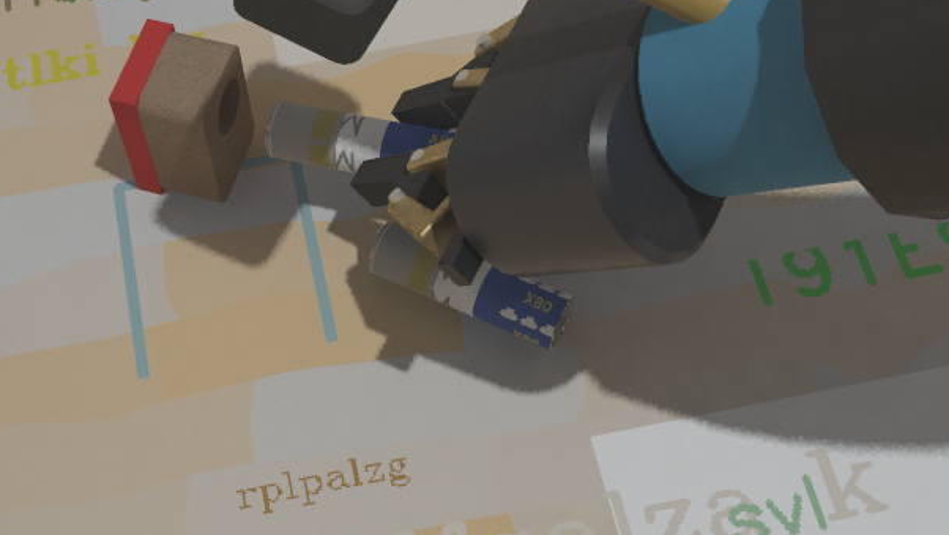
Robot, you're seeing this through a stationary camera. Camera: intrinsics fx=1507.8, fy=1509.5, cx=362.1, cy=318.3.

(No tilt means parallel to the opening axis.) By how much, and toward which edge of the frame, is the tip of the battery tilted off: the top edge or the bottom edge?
2° toward the bottom edge
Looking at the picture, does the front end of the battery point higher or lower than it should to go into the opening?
lower
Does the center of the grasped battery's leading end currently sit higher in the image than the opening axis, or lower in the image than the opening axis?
Lower
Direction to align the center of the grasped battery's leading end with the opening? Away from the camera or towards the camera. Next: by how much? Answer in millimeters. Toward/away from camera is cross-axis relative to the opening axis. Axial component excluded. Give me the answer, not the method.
Away, 2.2 mm
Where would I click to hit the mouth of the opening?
(228, 106)
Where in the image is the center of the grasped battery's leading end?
(273, 128)
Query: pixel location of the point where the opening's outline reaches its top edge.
(235, 77)
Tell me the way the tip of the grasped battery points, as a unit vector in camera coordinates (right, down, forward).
[-0.96, -0.20, 0.21]
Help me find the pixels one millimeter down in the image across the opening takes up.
3.1
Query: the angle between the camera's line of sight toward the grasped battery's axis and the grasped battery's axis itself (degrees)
73°
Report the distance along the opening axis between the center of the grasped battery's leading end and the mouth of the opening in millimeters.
16.9 mm
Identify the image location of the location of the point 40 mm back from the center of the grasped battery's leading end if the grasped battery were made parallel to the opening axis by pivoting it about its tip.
(392, 155)
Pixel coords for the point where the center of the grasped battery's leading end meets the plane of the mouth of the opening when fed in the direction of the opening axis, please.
(224, 117)
